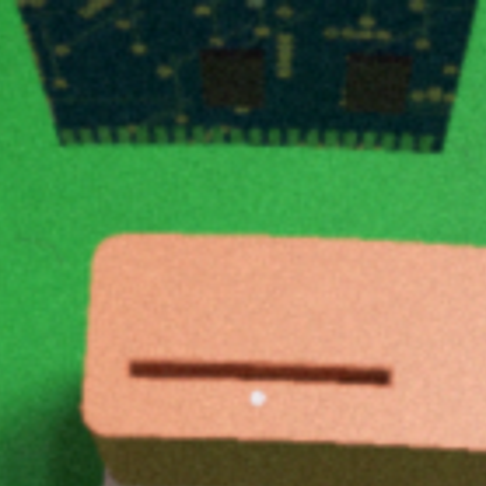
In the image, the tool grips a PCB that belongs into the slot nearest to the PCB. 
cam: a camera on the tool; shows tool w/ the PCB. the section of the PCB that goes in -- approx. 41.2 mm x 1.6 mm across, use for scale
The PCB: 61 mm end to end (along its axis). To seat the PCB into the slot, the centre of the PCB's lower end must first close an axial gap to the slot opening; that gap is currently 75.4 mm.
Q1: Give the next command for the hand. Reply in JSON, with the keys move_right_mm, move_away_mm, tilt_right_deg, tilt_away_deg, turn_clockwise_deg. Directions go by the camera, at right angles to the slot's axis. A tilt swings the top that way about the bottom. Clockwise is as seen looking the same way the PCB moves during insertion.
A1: {"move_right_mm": 0.0, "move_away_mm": 0.3, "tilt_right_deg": 0, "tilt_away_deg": 0, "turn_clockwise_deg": 0}
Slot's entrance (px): (258, 371)
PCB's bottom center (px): (250, 140)
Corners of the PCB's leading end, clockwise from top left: (63, 134), (439, 143), (440, 155), (61, 146)
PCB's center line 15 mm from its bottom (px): (247, 67)
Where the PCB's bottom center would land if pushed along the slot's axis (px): (258, 373)
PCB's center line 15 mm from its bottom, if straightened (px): (247, 67)
